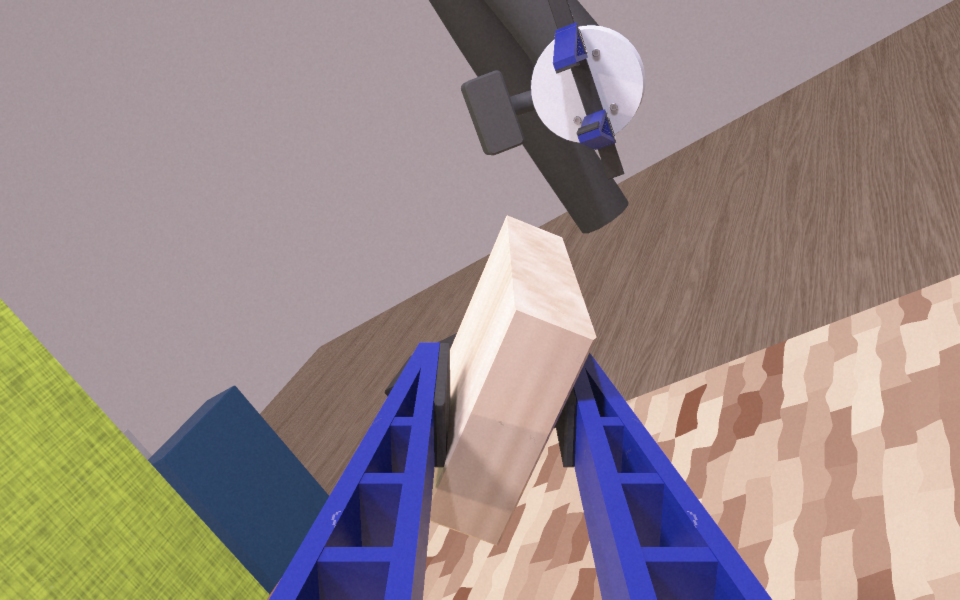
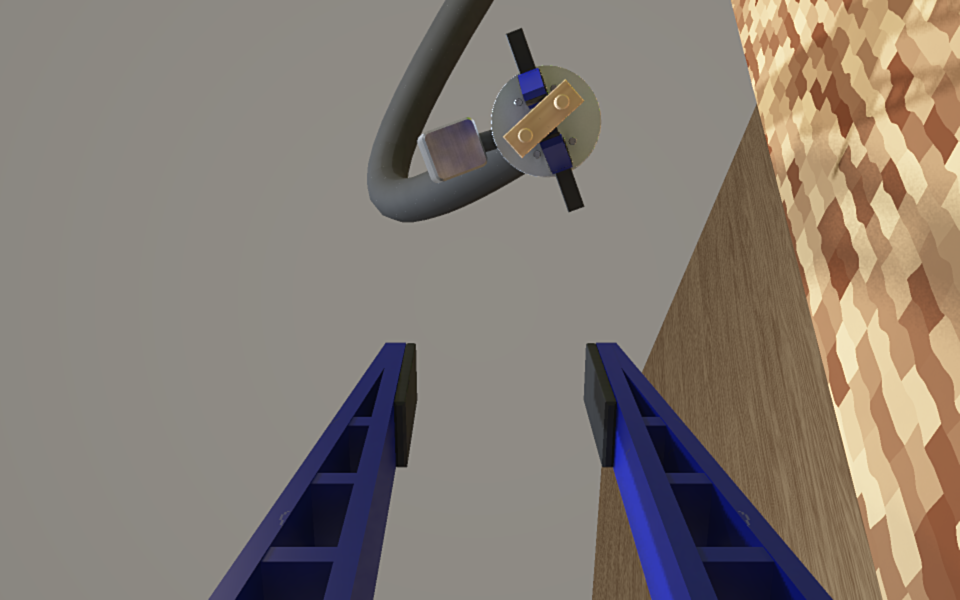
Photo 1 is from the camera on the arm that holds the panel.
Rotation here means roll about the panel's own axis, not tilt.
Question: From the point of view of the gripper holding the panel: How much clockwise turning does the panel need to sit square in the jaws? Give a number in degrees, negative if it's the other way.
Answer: -22
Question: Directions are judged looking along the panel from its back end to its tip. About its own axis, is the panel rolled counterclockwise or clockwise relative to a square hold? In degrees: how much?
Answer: 22° clockwise
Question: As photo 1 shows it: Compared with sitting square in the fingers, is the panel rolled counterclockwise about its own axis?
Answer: No
